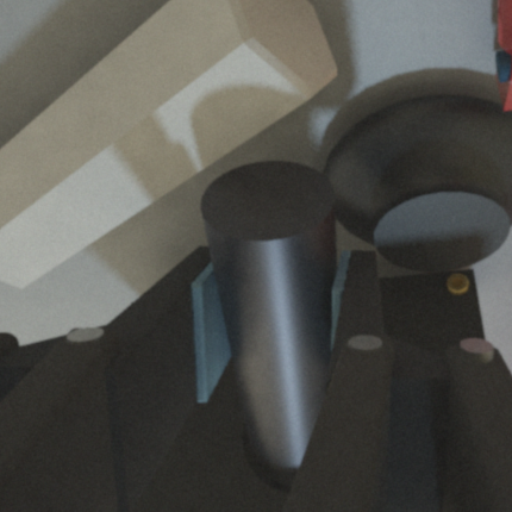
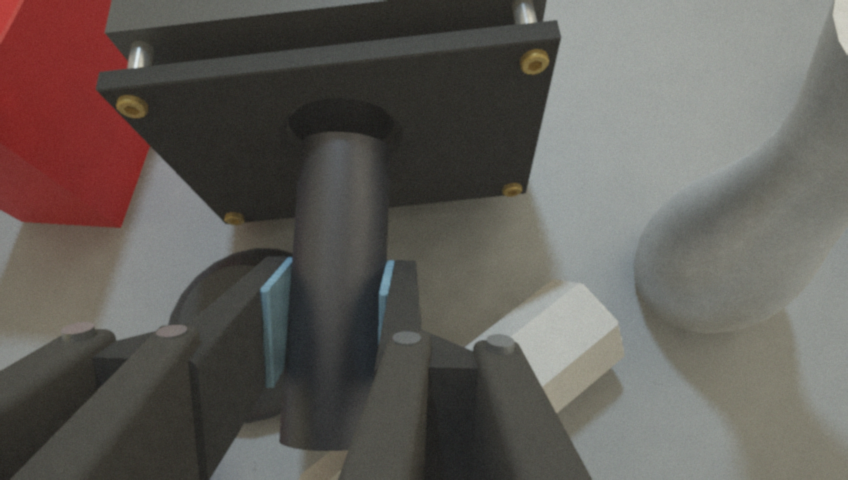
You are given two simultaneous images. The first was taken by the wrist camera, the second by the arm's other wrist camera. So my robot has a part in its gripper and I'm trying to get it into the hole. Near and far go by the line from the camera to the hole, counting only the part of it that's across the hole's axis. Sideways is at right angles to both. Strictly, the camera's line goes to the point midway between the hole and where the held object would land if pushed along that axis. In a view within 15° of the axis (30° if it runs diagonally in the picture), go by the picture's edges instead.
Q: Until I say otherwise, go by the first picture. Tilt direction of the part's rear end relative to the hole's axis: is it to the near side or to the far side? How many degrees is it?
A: far side, 8°
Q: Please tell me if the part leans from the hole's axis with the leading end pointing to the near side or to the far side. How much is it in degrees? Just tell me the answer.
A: near side, 8°
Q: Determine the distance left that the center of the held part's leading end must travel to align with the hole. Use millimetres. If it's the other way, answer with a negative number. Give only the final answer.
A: -2
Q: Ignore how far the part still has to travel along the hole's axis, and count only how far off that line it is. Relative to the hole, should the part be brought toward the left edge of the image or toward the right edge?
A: It should be brought toward the right edge.
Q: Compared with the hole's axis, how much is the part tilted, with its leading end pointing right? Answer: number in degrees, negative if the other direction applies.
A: -13
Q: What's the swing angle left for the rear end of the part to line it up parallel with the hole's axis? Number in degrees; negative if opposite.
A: 13
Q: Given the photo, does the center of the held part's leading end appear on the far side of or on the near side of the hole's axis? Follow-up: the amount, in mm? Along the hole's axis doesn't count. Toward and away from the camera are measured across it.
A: near side, 1 mm
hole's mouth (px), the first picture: (305, 426)
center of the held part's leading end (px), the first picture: (296, 427)
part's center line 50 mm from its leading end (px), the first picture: (279, 289)
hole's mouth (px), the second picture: (342, 138)
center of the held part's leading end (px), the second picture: (346, 148)
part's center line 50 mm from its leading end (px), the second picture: (335, 341)
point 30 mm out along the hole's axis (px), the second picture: (344, 239)
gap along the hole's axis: 5 mm
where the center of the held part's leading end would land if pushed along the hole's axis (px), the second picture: (345, 133)
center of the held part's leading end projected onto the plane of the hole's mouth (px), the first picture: (299, 433)
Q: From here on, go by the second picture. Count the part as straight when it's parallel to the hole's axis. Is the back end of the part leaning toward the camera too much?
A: No
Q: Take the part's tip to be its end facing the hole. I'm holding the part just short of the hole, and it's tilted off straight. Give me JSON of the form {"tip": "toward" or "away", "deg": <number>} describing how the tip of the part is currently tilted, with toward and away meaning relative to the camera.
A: {"tip": "toward", "deg": 15}
